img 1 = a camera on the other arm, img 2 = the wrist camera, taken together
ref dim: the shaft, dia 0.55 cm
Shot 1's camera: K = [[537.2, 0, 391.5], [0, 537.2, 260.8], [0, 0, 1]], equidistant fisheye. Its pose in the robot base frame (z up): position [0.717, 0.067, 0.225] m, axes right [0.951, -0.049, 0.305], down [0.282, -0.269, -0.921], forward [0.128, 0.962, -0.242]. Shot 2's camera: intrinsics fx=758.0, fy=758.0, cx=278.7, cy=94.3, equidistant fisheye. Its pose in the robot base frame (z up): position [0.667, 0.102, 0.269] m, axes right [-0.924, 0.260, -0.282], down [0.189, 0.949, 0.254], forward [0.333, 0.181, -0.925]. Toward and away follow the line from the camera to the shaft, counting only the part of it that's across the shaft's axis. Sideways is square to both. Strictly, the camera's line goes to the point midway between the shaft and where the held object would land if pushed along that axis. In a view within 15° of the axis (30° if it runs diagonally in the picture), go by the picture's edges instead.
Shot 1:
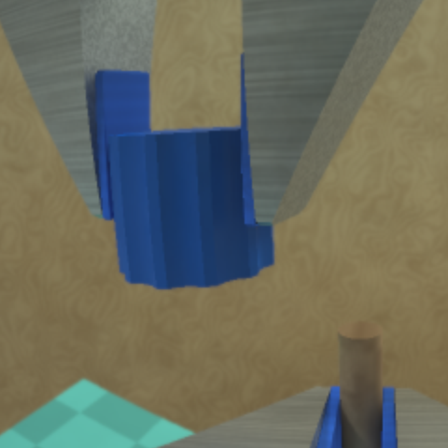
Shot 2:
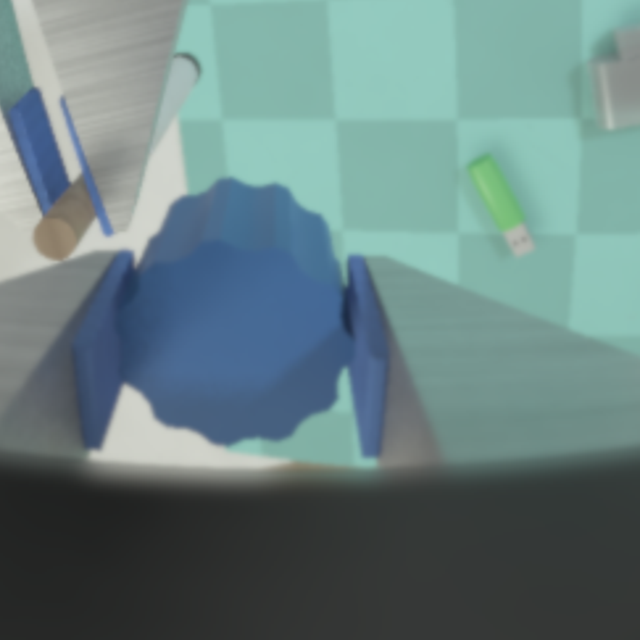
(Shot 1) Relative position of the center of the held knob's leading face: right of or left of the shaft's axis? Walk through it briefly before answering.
Leading end at (197, 264), shaft at (360, 329)
Gap along the axis ≈ 6.6 mm
Pushed straight on, it lands at (201, 310)
Its miss has a component of 157.6 px left
Scale that way ≈ 7.73 px/mm
Offset = 157.6 / 7.73 = 20.4 mm
Answer: Left
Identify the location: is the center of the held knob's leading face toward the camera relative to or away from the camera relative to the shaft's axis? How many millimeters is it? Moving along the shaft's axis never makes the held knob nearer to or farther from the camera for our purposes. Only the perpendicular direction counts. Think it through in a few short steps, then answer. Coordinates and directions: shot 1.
Shot 1: leading end at (197, 264), shaft at (360, 329)
Shot 2: leading end at (242, 269), shaft at (54, 239)
Let g be the gap along the axis, d the offset away from shot 1's camera, and s the offset to the right in shot 1
s ≈ -20.4 mm
In shot 1 it looks 8.6 mm out along the axis: 0.92 g + 0.38 d + 0.07 s = 8.6
In shot 2 it looks 18.0 mm across the axis (right is positive): 0.9 d - 0.44 s = 18.0
Solving: g = 6.8 mm, d = 10.0 mm
Answer: Away, 10.0 mm
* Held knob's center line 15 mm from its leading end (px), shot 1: (190, 150)
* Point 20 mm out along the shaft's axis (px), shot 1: (359, 164)
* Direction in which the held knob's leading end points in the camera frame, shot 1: [-0.01, 0.96, 0.27]
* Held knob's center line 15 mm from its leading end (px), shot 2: (234, 336)
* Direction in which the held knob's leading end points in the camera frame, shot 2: [0.00, -0.18, 0.98]
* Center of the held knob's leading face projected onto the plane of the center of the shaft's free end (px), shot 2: (244, 246)
